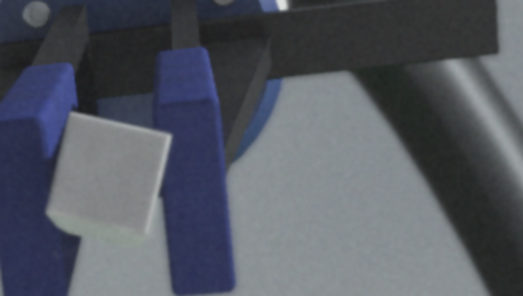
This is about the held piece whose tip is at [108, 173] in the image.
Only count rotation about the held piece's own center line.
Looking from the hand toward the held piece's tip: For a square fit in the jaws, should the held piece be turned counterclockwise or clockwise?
clockwise
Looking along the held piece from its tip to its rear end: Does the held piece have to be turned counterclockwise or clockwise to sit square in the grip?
counterclockwise
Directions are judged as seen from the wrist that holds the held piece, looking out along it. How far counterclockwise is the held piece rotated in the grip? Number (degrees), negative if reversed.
19
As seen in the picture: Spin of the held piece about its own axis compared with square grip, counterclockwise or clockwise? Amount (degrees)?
clockwise, 19°
